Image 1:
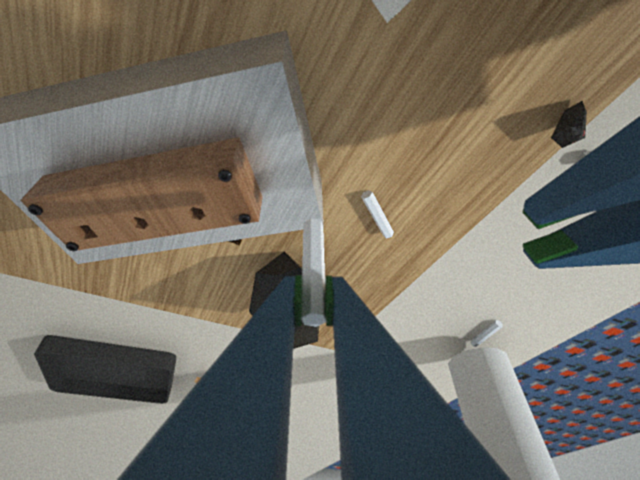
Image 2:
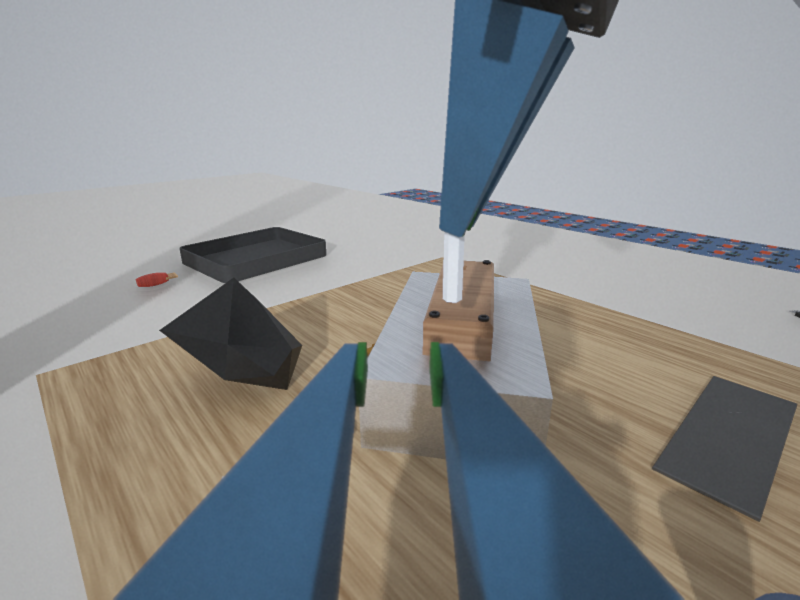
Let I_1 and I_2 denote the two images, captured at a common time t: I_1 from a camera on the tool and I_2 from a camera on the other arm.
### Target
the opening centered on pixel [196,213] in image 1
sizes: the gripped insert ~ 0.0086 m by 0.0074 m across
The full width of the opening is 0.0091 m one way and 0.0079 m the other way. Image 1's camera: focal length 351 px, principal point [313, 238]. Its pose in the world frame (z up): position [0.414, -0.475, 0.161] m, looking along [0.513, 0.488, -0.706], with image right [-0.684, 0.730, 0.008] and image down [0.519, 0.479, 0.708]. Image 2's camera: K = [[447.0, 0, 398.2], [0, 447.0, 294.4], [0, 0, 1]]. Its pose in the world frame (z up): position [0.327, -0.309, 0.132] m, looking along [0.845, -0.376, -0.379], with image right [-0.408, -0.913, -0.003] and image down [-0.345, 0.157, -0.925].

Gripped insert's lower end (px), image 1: [313, 225]
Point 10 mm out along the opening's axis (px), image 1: [191, 227]
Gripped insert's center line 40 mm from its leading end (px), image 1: [313, 306]
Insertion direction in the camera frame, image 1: [-0.01, -0.71, 0.71]
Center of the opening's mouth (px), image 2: [451, 300]
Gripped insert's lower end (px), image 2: [452, 299]
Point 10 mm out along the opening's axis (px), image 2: [452, 285]
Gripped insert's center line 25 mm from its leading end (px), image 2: [454, 245]
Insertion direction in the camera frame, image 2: [0.00, 0.93, 0.38]
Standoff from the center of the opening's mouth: 26.6 mm
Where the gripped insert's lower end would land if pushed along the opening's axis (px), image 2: [449, 350]
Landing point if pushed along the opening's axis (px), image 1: [312, 186]
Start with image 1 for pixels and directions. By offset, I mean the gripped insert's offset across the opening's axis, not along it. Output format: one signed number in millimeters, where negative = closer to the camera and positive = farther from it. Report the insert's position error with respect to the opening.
-30.8
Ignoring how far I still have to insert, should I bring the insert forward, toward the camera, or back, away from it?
I should bring it back.
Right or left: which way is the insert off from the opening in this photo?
It's off to the right.
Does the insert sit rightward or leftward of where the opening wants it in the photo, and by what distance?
Rightward, 52.5 mm
